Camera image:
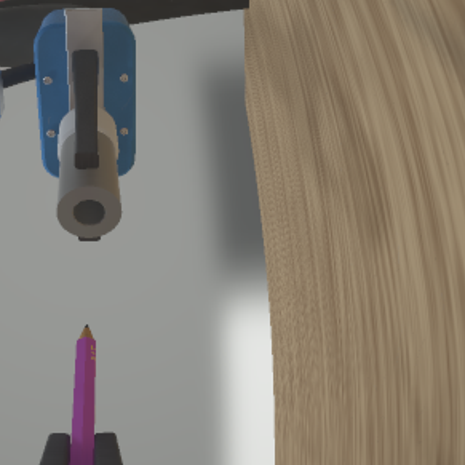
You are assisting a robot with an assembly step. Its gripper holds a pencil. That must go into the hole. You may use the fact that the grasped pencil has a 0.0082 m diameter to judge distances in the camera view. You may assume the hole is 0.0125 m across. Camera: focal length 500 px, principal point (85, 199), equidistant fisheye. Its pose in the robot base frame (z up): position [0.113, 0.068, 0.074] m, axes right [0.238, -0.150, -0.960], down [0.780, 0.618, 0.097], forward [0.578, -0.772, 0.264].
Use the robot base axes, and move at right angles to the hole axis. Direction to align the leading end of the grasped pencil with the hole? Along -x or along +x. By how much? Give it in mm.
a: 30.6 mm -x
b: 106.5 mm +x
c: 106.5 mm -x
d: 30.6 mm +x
a
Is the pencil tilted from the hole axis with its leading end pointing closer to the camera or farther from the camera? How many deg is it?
Farther, 5°
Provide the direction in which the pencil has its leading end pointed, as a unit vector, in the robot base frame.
[0.10, -0.98, 0.15]
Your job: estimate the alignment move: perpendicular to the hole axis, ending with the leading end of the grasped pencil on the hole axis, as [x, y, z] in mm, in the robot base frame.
[-30.6, -1.4, -8.5]
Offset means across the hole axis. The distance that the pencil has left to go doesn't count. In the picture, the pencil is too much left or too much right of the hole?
Too much left
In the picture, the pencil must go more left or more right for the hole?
More right
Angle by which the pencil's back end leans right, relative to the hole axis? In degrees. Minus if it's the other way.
-2
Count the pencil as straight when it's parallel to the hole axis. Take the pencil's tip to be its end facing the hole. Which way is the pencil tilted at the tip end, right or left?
Right
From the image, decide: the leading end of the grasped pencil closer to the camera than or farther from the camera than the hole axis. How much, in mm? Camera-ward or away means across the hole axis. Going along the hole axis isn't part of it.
Farther, 31.8 mm
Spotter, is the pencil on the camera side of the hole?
No
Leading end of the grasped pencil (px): (86, 324)
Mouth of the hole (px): (89, 213)
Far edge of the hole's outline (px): (89, 225)
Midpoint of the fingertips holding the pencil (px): (82, 445)
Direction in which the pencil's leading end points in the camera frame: [0.03, -0.52, 0.86]
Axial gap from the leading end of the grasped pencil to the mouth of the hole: 29.8 mm
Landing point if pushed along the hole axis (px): (86, 271)
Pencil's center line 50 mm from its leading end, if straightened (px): (88, 441)
